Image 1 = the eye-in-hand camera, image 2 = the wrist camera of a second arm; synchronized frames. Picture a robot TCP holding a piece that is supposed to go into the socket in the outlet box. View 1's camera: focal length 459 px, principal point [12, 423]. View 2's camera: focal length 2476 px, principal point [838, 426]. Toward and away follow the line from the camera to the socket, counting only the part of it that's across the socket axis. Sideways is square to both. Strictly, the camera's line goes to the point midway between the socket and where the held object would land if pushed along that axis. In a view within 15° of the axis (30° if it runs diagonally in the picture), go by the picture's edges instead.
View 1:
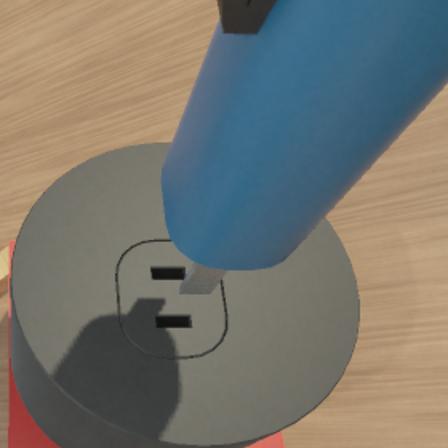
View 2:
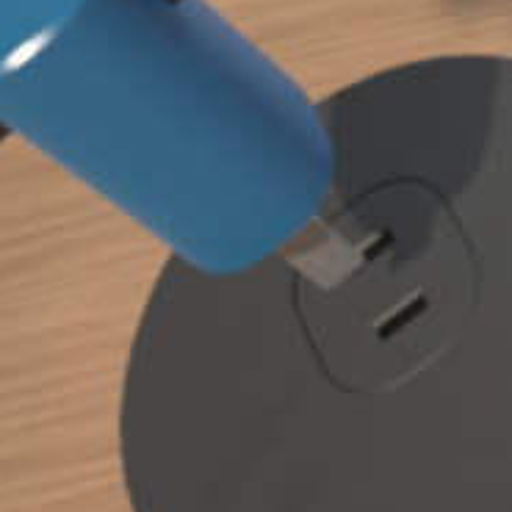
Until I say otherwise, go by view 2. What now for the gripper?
It's lined up and straight, so push it straight in.
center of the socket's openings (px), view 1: [170, 296]
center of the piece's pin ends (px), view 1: [190, 265]
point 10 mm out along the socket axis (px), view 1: [186, 271]
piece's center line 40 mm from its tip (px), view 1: [309, 69]
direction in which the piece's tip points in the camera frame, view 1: [0.00, 0.28, 0.96]
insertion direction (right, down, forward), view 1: [0.00, 0.28, 0.96]
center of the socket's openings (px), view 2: [383, 283]
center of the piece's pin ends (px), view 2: [330, 240]
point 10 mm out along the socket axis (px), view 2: [339, 248]
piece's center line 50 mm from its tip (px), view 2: [68, 28]
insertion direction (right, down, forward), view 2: [0.41, 0.41, 0.81]
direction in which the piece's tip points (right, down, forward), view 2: [0.41, 0.41, 0.81]
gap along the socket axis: 12 mm
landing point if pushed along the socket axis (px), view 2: [383, 283]
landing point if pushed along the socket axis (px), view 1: [171, 296]
